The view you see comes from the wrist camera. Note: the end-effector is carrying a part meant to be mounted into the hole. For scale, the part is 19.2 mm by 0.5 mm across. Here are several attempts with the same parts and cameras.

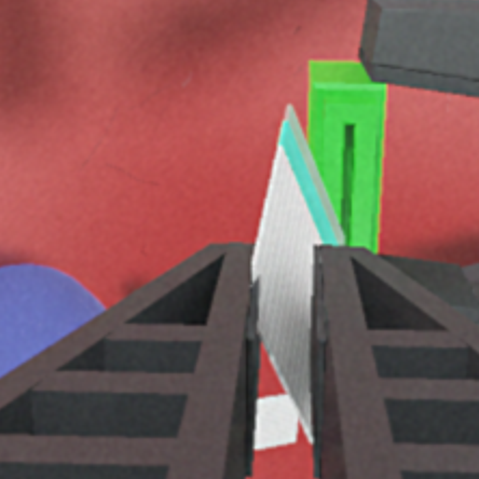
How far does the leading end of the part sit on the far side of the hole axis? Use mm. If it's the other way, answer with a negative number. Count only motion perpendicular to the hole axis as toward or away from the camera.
-5
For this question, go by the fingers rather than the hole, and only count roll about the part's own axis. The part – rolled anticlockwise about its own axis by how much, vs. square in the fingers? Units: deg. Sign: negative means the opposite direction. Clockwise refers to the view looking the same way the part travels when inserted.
+22
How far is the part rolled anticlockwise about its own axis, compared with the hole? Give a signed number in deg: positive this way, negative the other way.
+21
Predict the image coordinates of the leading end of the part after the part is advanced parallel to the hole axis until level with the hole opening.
[316, 165]
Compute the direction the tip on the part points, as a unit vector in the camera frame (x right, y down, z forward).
[0.10, -0.58, 0.81]
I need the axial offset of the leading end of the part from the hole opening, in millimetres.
4 mm

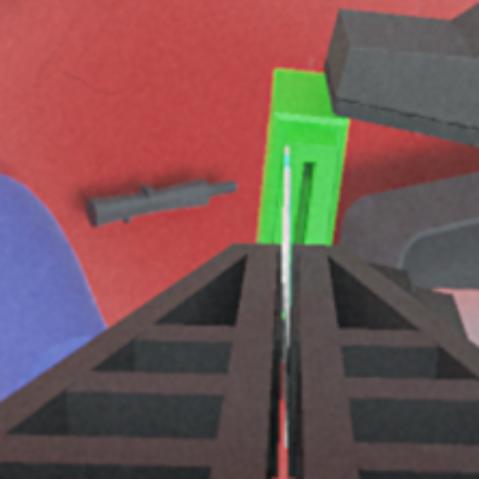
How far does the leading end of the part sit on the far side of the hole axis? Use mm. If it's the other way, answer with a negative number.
-3
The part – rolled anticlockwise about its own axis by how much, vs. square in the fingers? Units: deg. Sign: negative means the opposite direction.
+2
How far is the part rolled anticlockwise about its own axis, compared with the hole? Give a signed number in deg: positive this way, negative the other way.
+7
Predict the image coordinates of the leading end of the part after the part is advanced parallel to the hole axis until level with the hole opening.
[287, 212]
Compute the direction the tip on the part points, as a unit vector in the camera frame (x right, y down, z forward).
[0.00, -0.35, 0.94]
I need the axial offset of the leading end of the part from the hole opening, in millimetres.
3 mm

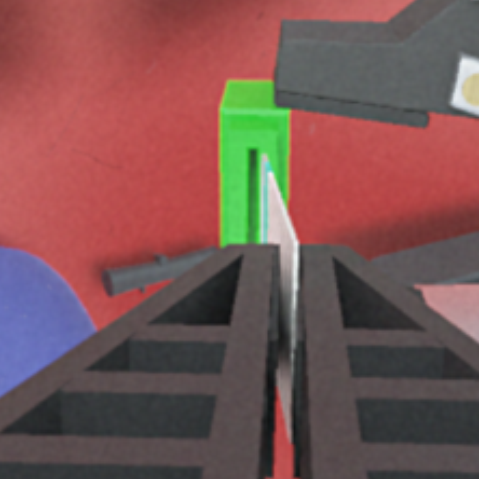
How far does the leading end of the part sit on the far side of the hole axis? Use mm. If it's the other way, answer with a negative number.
-3
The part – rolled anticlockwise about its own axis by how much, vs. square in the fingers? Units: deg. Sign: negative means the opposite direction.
0
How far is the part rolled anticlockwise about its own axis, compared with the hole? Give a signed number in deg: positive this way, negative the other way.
0
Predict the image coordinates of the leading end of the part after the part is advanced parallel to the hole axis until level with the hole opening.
[265, 198]
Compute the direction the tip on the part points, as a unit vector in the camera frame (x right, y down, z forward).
[-0.10, -0.31, 0.95]
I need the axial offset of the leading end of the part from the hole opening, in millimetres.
12 mm

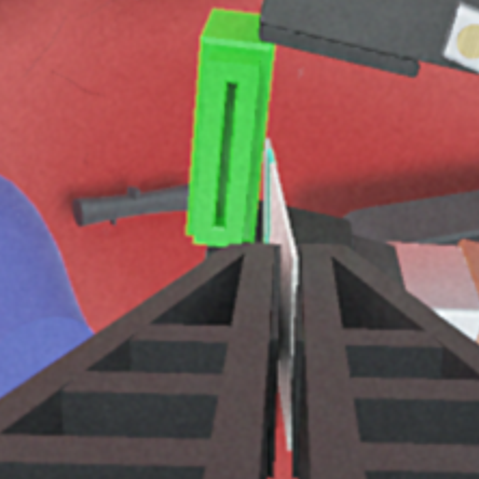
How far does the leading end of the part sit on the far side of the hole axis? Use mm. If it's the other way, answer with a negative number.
+3
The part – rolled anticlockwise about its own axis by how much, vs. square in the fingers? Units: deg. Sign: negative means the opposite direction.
0
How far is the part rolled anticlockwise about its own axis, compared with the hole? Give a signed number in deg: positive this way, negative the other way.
+5
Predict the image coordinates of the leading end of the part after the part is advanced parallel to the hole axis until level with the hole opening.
[268, 188]
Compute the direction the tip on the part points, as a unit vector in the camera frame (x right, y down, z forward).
[-0.09, -0.38, 0.92]
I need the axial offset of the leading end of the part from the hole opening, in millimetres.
9 mm

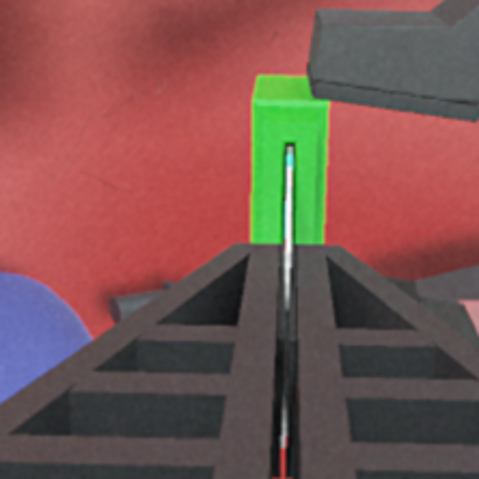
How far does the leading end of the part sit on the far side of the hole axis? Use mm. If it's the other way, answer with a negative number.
0
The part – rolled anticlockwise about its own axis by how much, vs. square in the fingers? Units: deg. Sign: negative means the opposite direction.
0
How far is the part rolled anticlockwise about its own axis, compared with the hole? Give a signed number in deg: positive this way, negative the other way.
0
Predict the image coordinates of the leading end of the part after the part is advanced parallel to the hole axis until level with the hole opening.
[288, 221]
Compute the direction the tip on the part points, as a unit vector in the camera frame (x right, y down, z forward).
[0.00, -0.35, 0.94]
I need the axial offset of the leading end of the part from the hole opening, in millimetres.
0 mm

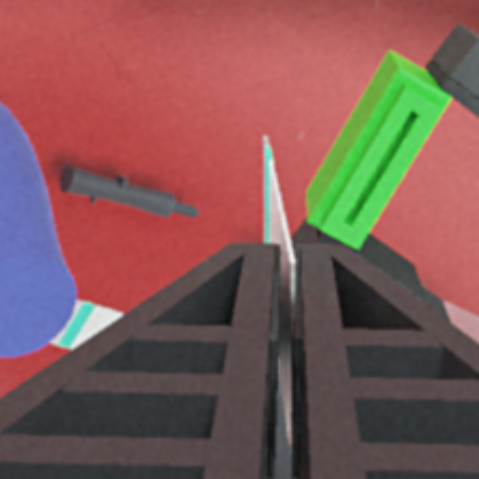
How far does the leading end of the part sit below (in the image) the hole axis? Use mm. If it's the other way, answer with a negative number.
-3
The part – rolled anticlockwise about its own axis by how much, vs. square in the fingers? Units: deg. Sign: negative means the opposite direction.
+1
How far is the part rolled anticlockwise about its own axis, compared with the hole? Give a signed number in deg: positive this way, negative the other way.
+29
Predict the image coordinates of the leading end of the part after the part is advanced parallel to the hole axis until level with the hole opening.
[271, 153]
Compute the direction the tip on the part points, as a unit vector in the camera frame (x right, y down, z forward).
[-0.09, -0.40, 0.91]
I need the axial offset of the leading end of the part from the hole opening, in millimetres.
29 mm

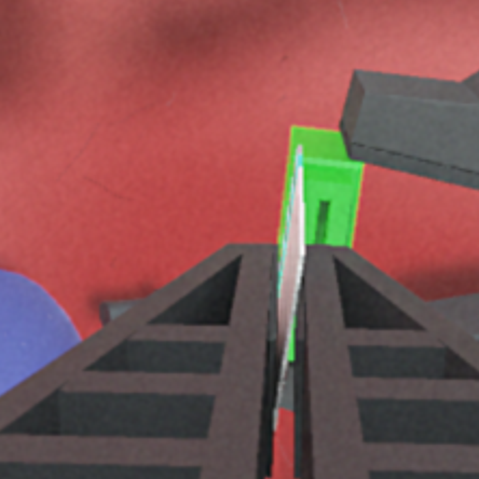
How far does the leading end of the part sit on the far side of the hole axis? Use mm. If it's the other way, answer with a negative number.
-9
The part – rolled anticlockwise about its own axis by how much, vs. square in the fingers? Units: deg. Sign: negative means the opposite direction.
-7
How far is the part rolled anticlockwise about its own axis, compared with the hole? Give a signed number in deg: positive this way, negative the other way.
-2
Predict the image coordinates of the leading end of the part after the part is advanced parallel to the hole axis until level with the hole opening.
[288, 211]
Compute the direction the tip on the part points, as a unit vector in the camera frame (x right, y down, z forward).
[0.00, -0.36, 0.93]
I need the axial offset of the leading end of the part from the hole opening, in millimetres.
4 mm

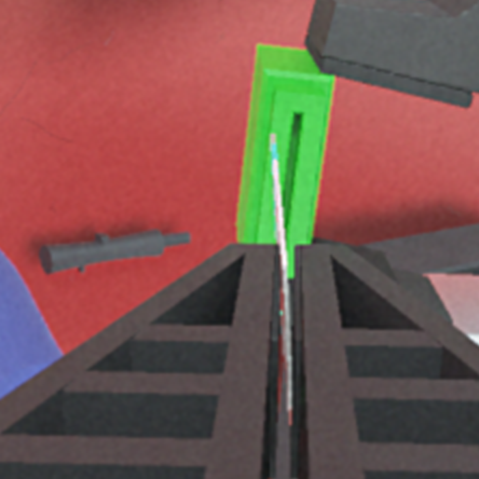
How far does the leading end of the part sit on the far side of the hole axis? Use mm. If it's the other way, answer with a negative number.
-1
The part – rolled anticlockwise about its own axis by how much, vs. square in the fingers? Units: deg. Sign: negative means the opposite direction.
+4
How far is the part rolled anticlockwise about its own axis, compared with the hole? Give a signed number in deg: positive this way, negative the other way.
+10
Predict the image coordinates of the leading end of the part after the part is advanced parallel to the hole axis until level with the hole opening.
[272, 187]
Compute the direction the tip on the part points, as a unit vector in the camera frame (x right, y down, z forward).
[-0.05, -0.41, 0.91]
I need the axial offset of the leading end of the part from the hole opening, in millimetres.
8 mm
